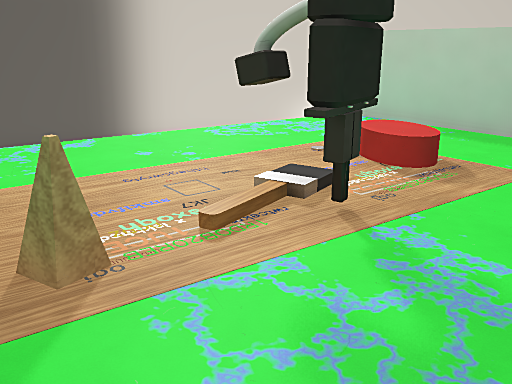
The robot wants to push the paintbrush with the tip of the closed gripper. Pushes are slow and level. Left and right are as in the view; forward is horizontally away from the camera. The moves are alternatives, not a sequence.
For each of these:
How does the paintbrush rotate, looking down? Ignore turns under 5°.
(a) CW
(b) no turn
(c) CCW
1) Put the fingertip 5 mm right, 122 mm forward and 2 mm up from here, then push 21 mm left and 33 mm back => b
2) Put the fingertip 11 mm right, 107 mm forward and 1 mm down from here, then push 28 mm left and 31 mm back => b
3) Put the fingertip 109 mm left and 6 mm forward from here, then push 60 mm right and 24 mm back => c
